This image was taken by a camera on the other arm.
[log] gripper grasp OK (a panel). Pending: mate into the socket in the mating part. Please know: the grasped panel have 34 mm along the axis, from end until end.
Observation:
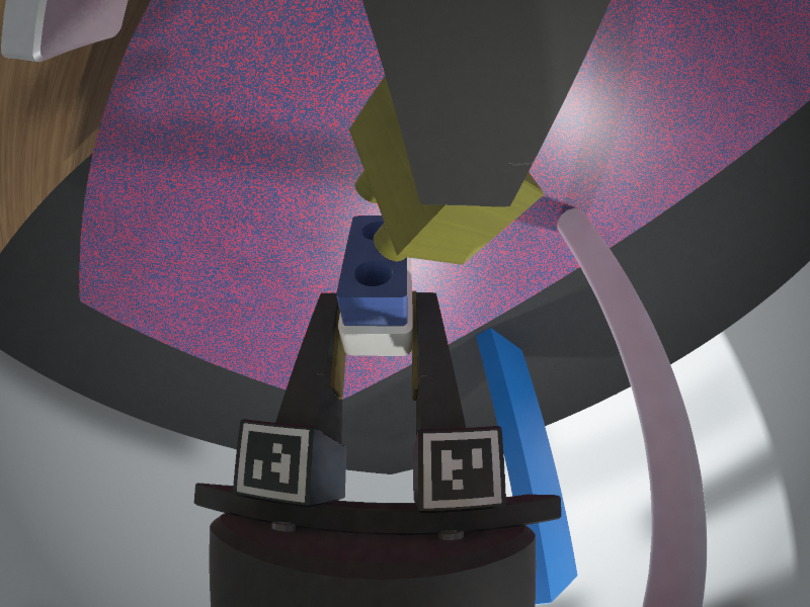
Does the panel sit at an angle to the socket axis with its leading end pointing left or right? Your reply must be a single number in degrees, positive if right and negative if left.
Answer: -33

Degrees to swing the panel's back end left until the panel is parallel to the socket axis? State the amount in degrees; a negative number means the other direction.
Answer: +33

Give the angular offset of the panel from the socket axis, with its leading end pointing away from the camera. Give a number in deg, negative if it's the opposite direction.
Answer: +9

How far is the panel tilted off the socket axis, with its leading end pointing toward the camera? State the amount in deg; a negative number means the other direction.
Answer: -9

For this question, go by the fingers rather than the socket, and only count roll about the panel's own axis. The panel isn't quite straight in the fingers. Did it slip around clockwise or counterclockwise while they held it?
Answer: It slipped around counterclockwise, 25 degrees.

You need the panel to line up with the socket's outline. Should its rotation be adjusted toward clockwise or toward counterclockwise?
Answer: It should be adjusted toward clockwise.

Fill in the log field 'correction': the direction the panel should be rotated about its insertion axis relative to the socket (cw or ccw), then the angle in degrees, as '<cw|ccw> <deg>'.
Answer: cw 24

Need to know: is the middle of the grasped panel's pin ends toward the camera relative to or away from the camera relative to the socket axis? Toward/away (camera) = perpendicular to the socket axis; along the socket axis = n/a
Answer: toward

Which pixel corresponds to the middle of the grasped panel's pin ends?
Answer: (377, 218)

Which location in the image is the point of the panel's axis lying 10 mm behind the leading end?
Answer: (400, 189)

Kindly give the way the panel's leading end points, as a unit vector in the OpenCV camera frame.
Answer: [-0.56, 0.50, 0.66]

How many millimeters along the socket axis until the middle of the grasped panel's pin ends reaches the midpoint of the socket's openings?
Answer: 11 mm

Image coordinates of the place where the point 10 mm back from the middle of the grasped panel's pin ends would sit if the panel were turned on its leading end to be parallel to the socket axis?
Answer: (375, 181)

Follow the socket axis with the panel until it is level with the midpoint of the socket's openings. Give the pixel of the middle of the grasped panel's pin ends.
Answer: (380, 253)

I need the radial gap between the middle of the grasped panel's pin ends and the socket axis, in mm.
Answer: 2
